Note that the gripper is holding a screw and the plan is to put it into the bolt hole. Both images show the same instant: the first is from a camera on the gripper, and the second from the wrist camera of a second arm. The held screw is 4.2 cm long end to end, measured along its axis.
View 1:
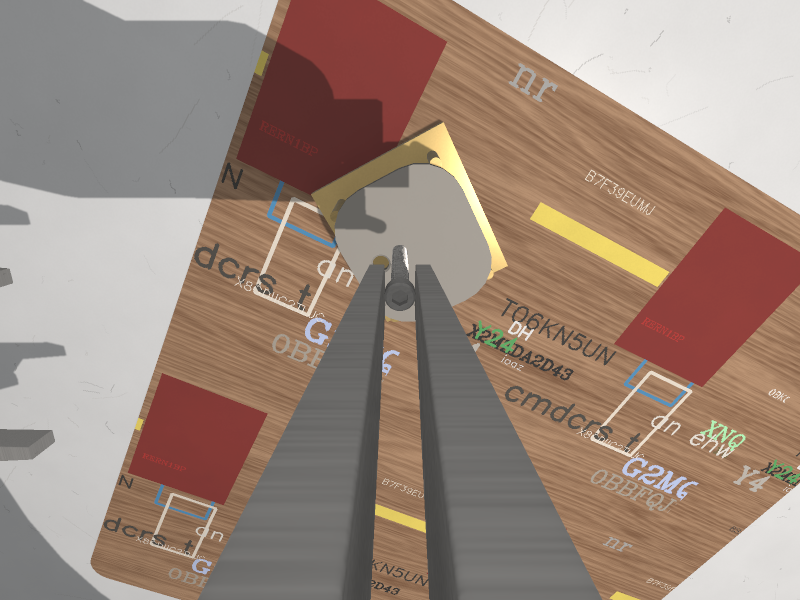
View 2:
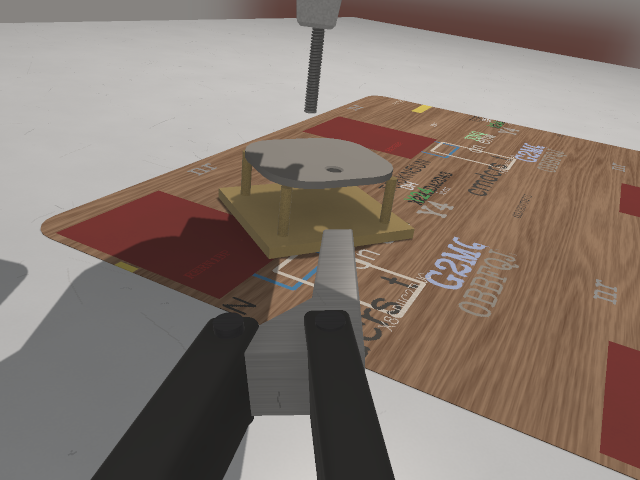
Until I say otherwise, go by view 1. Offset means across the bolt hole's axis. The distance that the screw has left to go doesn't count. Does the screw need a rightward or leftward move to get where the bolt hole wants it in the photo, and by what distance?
Leftward, 8 mm
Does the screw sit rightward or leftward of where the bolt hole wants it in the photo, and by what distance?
Rightward, 8 mm
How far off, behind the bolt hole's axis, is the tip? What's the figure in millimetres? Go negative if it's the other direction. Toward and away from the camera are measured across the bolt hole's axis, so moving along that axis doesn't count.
-14
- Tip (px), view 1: (399, 251)
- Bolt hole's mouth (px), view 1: (380, 264)
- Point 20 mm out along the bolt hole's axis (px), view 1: (378, 281)
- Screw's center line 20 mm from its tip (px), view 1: (399, 270)
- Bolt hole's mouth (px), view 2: (334, 169)
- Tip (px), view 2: (310, 112)
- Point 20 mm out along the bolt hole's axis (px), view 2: (339, 126)
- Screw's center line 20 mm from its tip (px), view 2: (314, 66)
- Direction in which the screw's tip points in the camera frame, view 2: [-0.11, 0.89, 0.45]
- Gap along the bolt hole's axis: 23 mm
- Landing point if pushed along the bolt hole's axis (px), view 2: (305, 160)
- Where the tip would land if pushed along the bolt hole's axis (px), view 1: (399, 234)
